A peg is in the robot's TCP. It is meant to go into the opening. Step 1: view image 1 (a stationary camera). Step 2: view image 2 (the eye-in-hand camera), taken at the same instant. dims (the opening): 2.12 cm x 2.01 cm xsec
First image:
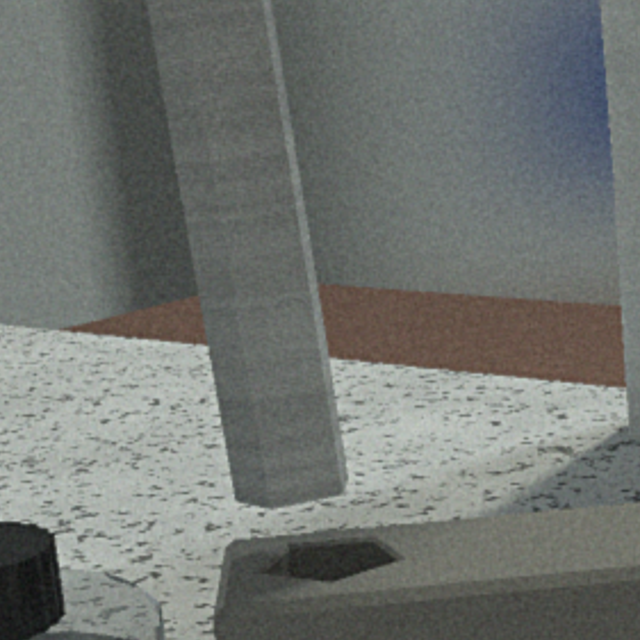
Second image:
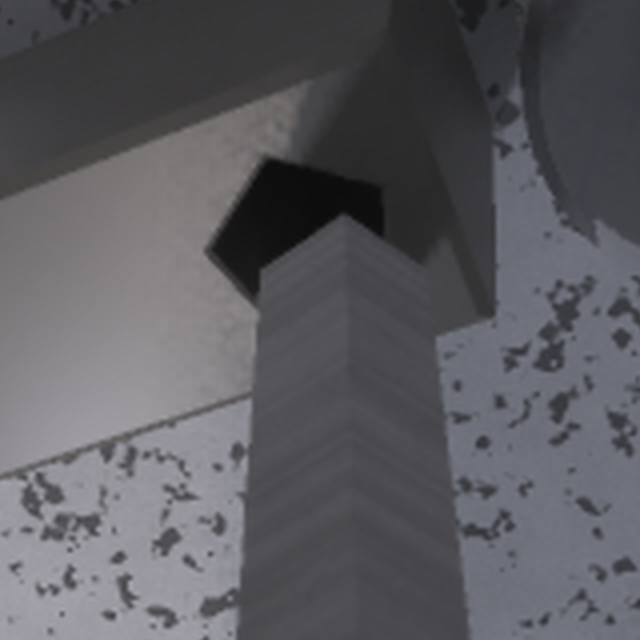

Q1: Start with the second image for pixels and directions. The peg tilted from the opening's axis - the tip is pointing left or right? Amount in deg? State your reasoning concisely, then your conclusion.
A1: Tip at [343, 295]
50 mm back along its center line: [350, 569]
If it were straight, that would be at [301, 553]
The difference has a component of 51.1 px right
At about 11.86 px/mm, that's 51.1 / 11.86 = 4.3 mm
Its back end leans asin(4.3 / 50) = 5° that way, so its tip points left
Answer: left, 5 degrees
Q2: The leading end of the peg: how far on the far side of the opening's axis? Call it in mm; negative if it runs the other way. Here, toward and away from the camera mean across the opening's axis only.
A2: 0.0
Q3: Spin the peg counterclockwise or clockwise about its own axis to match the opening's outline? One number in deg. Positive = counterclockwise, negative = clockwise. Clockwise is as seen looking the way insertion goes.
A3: 23
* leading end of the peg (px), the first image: [296, 493]
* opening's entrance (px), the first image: [331, 558]
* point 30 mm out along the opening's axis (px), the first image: [312, 368]
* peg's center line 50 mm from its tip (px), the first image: [241, 167]
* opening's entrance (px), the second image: [305, 247]
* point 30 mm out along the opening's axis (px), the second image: [278, 372]
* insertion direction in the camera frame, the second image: [0.08, -0.58, 0.81]
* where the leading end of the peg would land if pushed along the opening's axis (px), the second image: [350, 256]
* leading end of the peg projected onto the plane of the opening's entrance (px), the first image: [303, 555]
